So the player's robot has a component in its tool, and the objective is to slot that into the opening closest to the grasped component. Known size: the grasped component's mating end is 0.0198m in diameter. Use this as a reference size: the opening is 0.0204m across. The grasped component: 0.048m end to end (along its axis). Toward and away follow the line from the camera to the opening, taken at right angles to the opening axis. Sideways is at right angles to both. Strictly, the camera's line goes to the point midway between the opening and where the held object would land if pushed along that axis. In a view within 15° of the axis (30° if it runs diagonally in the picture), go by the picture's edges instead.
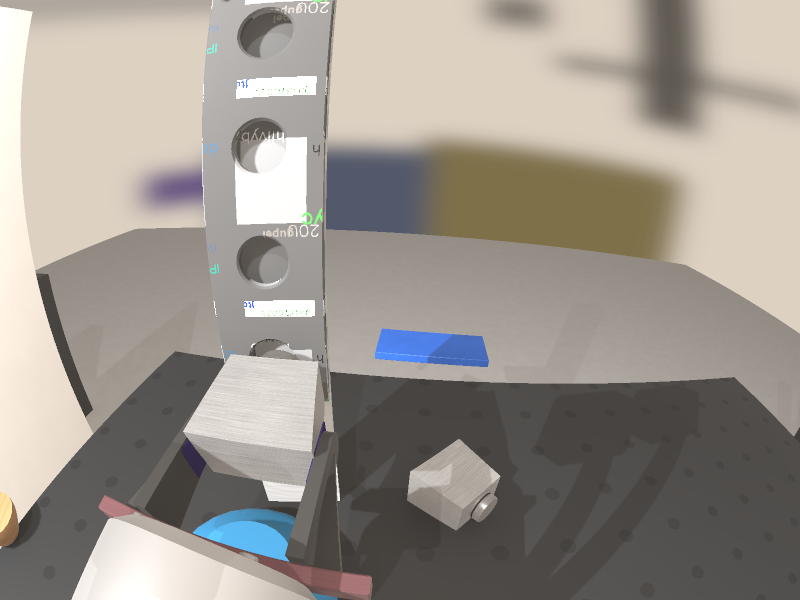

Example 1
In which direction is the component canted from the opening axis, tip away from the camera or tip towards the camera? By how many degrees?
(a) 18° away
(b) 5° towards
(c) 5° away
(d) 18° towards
d
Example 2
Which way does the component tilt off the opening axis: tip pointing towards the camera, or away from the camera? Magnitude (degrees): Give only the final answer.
towards, 18°
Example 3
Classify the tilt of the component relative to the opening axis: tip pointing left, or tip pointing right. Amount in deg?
right, 3°
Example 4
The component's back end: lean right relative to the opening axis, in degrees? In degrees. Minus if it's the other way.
-3
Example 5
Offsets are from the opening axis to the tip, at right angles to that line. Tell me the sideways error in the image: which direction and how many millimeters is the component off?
Right, 5 mm
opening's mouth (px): (273, 360)
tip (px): (282, 364)
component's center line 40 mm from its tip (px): (260, 444)
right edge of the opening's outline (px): (294, 366)
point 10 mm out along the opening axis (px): (269, 373)
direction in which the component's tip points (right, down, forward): [0.00, -0.62, 0.79]
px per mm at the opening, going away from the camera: 1.9
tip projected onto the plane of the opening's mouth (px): (283, 360)
